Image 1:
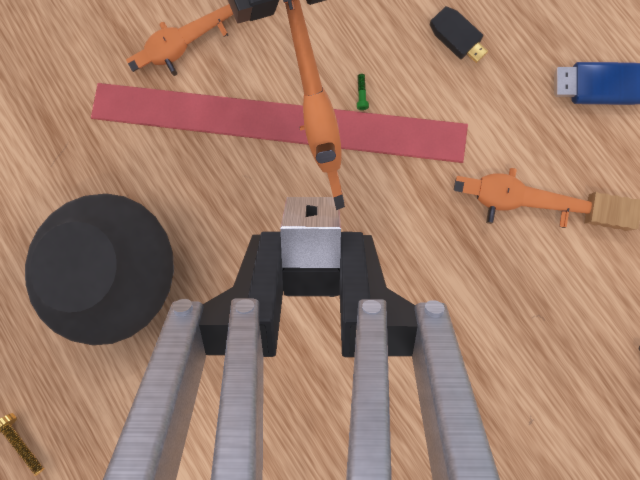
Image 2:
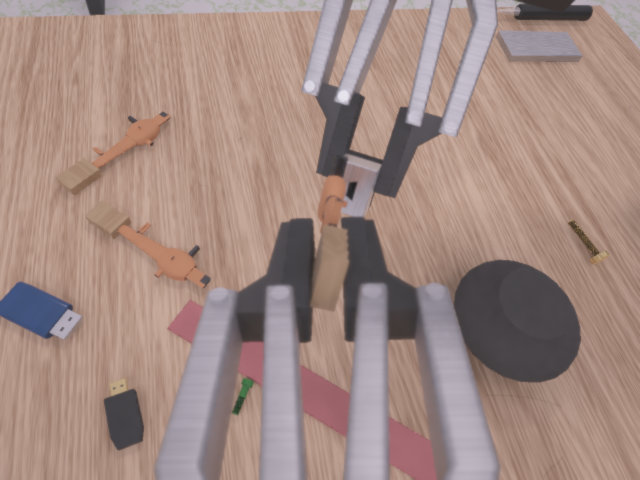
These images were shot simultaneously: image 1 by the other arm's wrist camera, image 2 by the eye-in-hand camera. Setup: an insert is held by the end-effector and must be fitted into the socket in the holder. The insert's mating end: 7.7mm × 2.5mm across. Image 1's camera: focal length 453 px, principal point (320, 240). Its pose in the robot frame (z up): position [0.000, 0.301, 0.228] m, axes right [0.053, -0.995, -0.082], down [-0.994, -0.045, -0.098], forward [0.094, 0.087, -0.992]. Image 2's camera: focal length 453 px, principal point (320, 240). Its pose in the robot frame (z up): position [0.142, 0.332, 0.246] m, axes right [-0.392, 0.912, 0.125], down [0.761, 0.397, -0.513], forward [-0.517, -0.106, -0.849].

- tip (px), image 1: (340, 204)
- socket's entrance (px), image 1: (311, 210)
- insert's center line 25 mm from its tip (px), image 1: (320, 119)
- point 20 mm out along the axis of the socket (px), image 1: (311, 144)
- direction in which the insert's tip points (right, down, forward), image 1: [0.23, 0.87, 0.44]
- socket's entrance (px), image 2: (351, 190)
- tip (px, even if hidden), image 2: (332, 181)
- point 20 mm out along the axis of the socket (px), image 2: (340, 203)
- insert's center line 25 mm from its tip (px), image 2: (331, 202)
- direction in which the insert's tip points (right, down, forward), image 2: [0.04, -0.43, 0.90]
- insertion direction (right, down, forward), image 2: [0.26, -0.36, 0.90]
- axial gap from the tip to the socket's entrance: 3.0 mm
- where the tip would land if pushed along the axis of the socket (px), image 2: (333, 179)
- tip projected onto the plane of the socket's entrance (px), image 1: (340, 213)
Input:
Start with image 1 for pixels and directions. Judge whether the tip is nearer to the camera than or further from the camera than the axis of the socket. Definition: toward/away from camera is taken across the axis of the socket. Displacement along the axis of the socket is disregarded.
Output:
nearer
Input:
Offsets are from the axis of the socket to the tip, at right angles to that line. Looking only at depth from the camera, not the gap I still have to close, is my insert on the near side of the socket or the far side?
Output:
It's on the near side.
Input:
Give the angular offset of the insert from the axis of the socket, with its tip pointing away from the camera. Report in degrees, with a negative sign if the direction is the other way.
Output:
0
